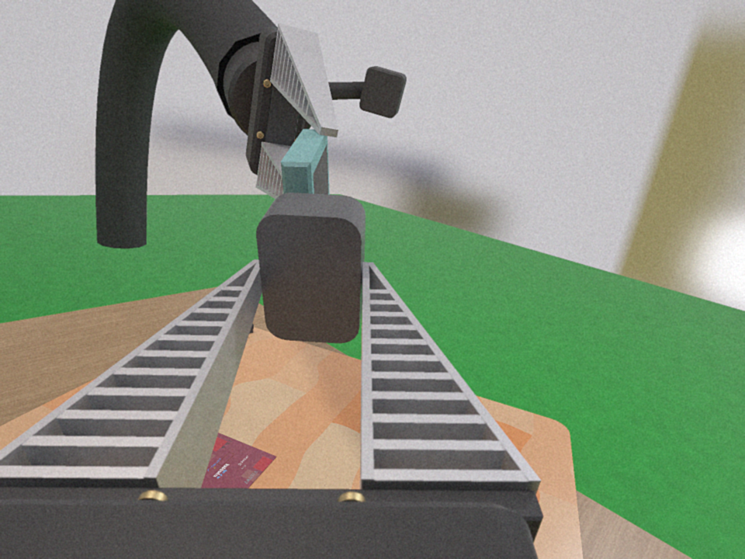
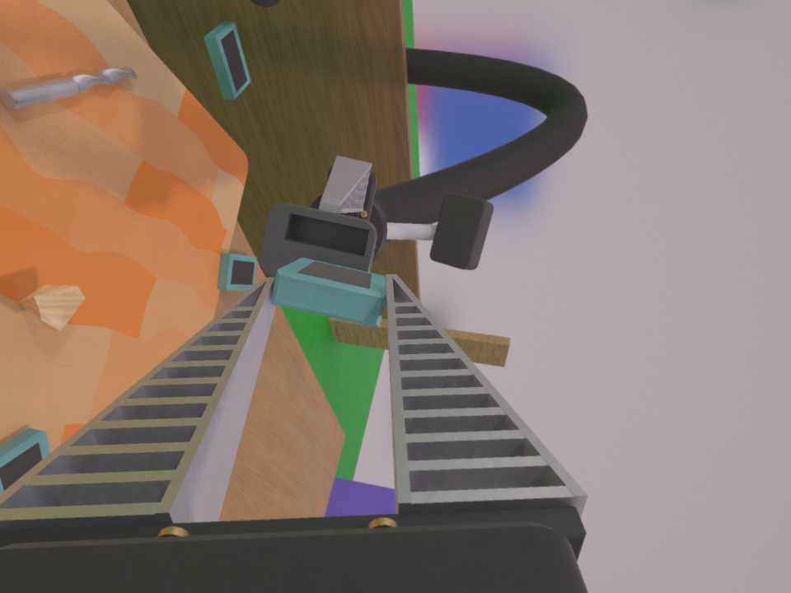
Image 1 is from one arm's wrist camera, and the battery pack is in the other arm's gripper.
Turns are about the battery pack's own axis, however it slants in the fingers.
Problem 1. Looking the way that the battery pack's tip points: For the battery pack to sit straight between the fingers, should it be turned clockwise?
no
